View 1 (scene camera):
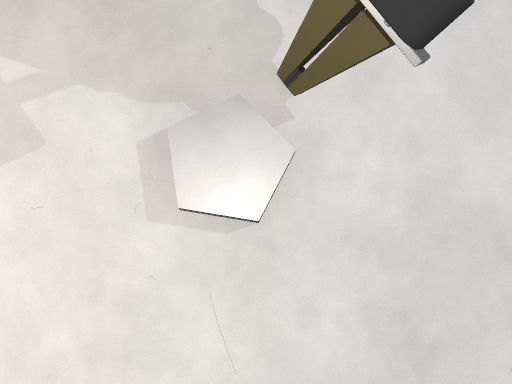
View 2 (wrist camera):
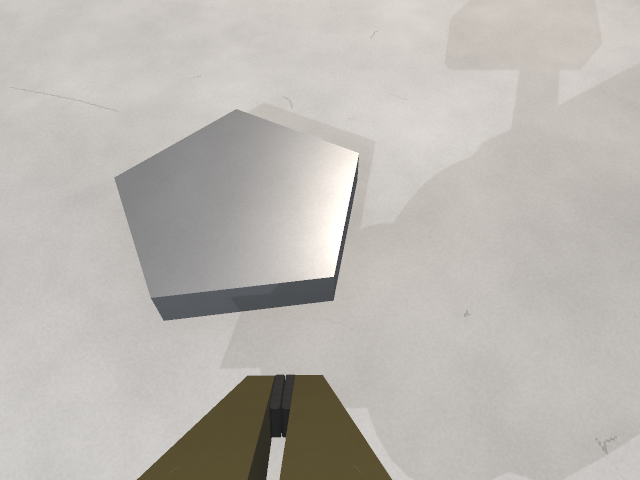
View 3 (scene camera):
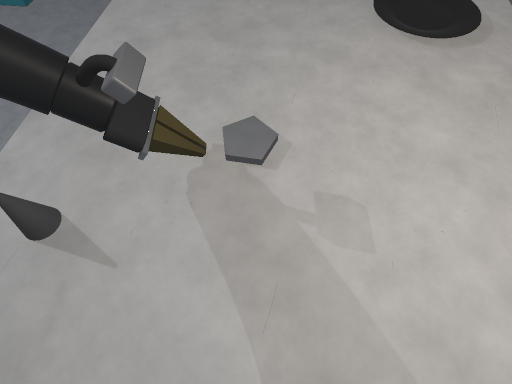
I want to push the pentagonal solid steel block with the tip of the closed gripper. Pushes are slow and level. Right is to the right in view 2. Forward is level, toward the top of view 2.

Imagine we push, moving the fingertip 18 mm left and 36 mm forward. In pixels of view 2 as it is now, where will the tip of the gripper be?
(229, 268)

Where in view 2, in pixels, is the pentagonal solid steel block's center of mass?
(242, 208)

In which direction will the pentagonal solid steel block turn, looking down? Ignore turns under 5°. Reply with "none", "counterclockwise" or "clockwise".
clockwise
